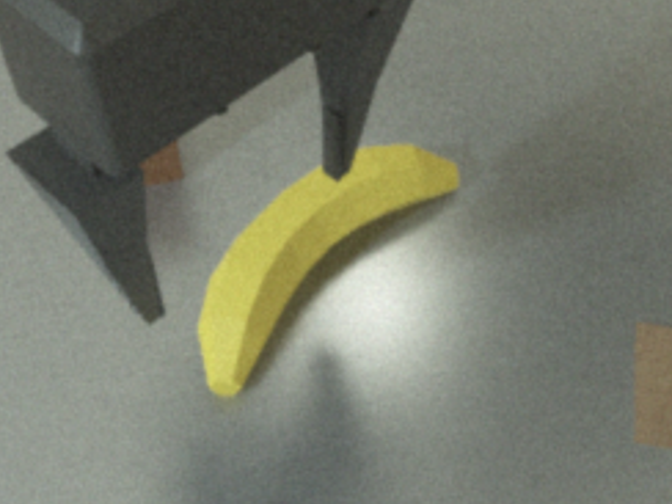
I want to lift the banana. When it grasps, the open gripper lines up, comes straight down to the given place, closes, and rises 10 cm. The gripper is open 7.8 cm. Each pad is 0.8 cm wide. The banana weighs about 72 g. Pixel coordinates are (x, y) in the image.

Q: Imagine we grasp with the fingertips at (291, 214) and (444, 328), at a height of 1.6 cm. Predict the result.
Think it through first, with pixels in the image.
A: Way in: a finger hits the banana at (287, 192).
Answer: A finger hits the banana on the way in.
